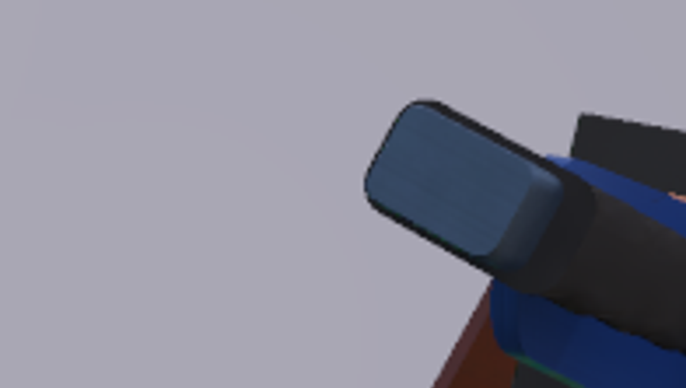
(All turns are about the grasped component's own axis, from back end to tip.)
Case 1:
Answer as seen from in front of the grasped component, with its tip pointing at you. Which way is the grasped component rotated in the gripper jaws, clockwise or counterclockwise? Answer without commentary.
clockwise

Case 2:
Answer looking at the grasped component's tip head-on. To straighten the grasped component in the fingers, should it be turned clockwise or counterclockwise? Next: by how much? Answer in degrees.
counterclockwise, 16°
